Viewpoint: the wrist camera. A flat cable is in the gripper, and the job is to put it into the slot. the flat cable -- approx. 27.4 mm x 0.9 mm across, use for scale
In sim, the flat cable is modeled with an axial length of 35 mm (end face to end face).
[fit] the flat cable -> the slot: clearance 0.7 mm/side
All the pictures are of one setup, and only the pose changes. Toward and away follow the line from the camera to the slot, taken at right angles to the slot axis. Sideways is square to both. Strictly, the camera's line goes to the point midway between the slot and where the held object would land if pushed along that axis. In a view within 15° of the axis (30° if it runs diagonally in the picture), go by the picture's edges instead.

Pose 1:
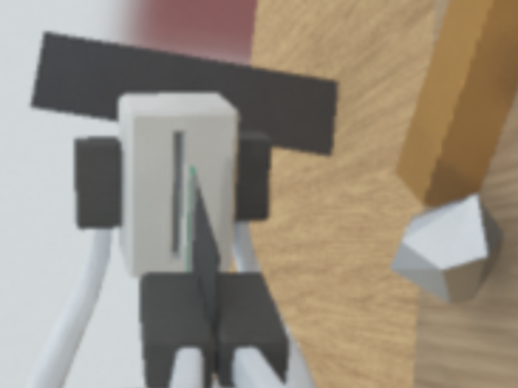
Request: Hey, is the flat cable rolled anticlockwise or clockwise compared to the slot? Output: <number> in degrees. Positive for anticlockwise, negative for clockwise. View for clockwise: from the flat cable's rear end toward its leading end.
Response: 0
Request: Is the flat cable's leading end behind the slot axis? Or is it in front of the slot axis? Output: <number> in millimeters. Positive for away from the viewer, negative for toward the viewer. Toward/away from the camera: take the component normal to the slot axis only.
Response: 1.8
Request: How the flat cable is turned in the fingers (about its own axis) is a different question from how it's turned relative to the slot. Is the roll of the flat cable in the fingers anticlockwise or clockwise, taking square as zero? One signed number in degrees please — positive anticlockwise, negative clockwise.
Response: 0
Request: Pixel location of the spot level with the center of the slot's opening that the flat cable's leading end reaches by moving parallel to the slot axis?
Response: [176, 207]

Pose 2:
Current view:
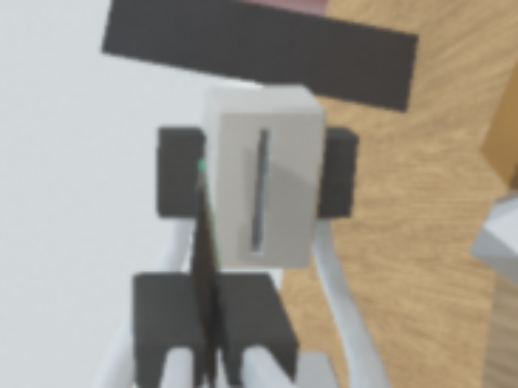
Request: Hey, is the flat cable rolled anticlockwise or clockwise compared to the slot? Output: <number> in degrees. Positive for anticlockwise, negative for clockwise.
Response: 10
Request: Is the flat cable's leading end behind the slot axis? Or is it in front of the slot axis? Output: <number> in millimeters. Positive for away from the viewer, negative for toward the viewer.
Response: -4.7
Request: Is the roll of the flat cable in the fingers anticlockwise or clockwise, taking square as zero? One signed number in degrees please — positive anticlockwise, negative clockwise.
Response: 11
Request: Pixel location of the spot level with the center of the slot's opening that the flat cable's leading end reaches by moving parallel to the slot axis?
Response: [203, 194]

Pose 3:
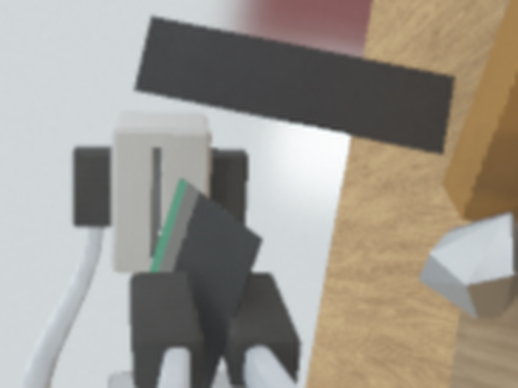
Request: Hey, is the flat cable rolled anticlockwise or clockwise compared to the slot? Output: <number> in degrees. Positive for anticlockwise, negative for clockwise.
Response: -18
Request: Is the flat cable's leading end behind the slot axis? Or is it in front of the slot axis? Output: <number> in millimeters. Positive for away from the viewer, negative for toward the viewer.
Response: -4.8
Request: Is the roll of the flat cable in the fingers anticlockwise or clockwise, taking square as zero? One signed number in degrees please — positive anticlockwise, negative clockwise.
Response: -18
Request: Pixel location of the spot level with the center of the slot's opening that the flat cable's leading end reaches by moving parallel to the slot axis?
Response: [158, 186]
